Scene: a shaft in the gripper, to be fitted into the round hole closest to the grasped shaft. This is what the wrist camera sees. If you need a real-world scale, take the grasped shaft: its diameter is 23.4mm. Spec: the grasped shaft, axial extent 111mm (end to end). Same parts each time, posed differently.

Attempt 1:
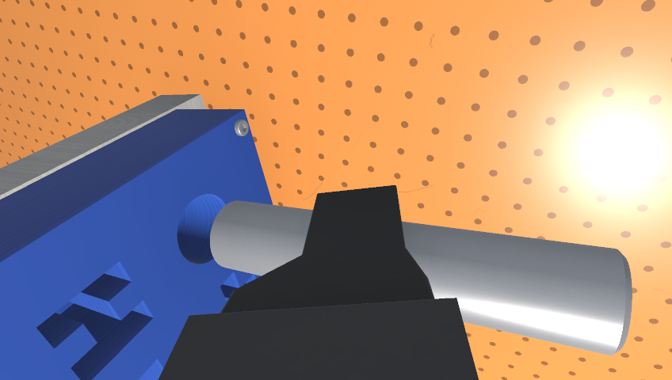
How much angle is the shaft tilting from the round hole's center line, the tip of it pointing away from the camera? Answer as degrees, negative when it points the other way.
0
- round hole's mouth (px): (205, 228)
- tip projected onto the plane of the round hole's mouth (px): (205, 228)

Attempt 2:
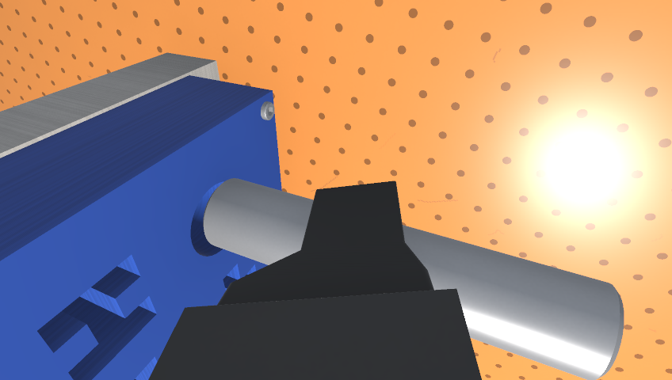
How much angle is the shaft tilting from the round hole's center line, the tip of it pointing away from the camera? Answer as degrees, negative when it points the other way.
0
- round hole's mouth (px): (218, 218)
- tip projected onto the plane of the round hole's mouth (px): (224, 211)

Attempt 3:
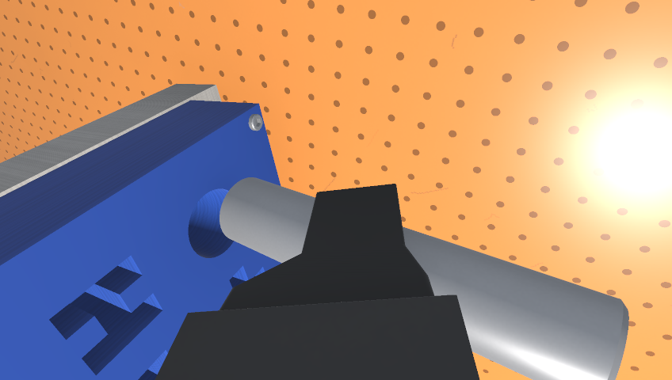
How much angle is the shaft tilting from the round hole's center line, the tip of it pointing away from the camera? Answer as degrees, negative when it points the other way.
2
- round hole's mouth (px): (216, 223)
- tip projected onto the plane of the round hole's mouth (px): (223, 204)

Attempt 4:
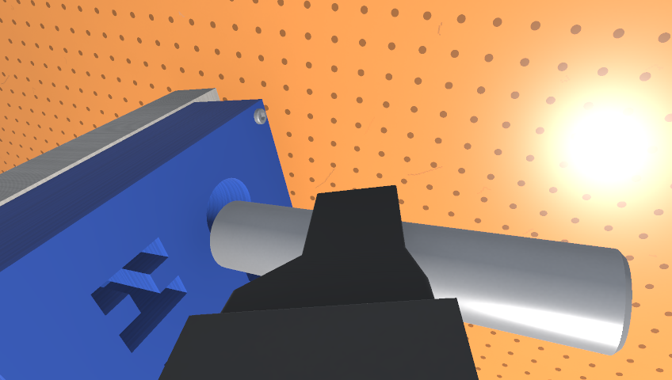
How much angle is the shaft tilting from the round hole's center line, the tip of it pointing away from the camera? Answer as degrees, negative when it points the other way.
1
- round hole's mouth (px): (230, 211)
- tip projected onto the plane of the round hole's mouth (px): (210, 230)

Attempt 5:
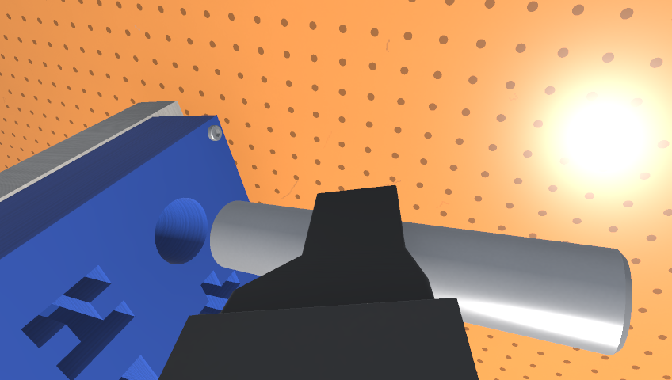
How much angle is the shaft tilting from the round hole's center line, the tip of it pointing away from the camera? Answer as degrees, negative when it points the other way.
0
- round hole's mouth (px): (183, 230)
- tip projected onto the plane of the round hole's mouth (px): (178, 226)

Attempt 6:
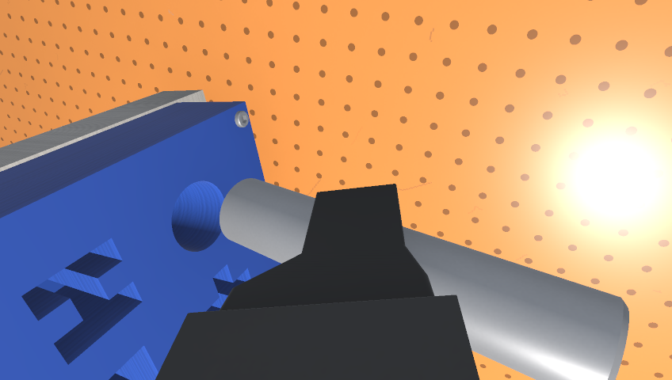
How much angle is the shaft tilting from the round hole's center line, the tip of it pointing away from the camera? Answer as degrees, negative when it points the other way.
4
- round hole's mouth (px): (200, 216)
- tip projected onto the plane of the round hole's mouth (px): (214, 205)

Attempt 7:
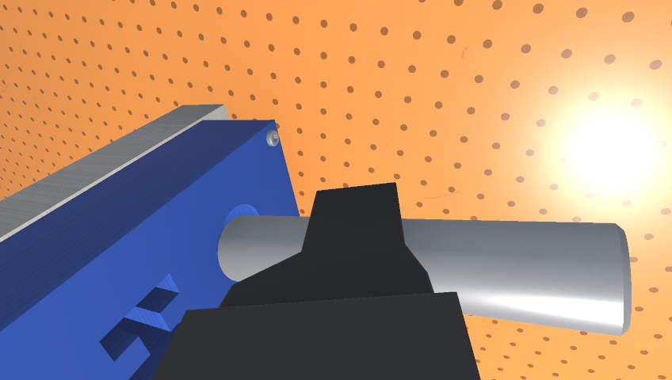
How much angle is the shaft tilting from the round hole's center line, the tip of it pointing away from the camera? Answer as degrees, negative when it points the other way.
8
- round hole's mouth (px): (242, 238)
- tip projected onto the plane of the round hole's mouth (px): (236, 247)

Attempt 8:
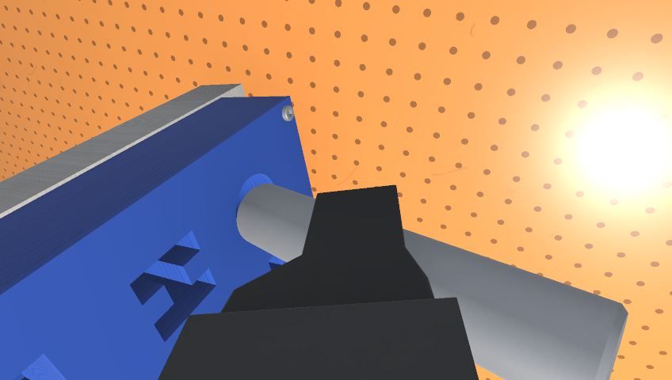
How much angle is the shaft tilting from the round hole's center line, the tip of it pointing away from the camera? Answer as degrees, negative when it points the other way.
15
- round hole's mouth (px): (257, 206)
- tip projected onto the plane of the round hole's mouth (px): (253, 211)
